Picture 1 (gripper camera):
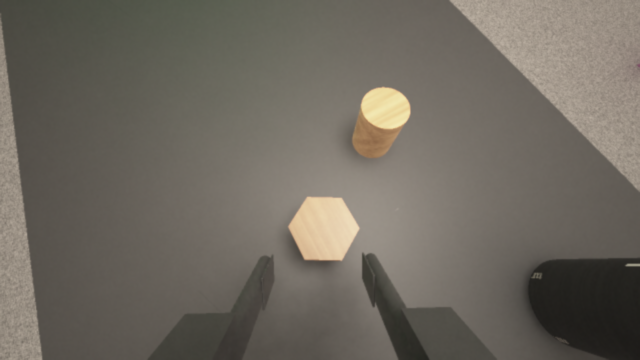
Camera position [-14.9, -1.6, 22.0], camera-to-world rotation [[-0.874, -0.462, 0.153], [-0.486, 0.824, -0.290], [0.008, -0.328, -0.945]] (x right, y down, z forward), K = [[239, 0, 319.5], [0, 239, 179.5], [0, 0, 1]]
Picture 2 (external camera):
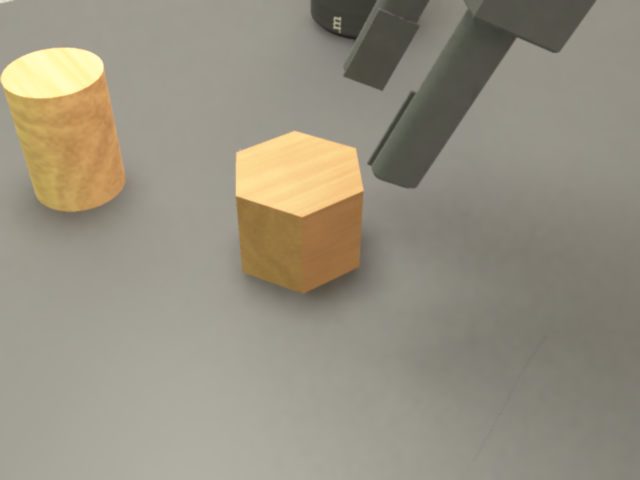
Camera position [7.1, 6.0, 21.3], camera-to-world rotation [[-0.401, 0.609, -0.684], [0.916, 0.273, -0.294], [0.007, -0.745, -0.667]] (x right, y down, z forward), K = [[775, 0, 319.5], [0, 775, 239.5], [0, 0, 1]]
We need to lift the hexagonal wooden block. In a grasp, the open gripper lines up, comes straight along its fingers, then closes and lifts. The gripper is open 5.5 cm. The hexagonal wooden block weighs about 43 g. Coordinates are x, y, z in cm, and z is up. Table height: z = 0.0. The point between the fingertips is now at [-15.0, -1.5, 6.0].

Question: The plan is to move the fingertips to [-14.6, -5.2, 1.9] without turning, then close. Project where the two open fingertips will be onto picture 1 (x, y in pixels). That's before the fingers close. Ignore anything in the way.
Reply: [302, 222] and [368, 221]

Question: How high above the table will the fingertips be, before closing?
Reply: 1.9 cm

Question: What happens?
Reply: A finger hits the hexagonal wooden block on the way in.
